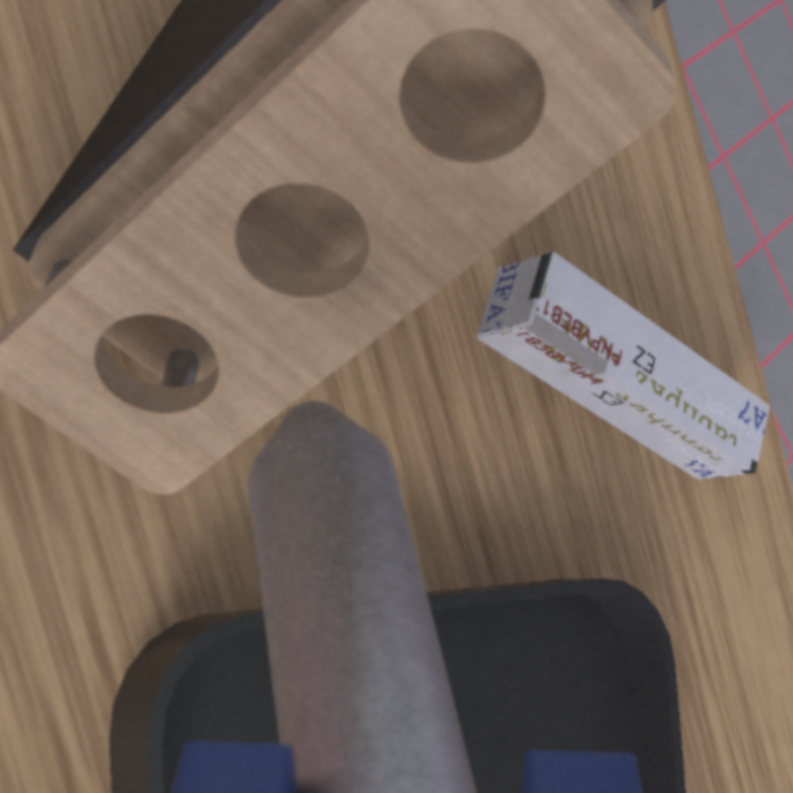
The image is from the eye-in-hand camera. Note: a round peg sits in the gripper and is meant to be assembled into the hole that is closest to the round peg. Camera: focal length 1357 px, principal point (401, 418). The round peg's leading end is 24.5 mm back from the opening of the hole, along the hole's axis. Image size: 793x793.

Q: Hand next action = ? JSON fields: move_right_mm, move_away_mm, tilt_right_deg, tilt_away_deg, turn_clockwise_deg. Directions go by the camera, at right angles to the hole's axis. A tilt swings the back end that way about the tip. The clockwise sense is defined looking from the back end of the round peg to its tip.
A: {"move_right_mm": -4.2, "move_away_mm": -8.5, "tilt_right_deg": -11, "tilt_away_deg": 2, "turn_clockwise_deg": 0}
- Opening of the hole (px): (302, 242)
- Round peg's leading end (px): (311, 423)
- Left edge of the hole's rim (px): (235, 231)
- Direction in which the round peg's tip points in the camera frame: [-0.17, -0.63, 0.75]
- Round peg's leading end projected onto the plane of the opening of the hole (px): (326, 301)
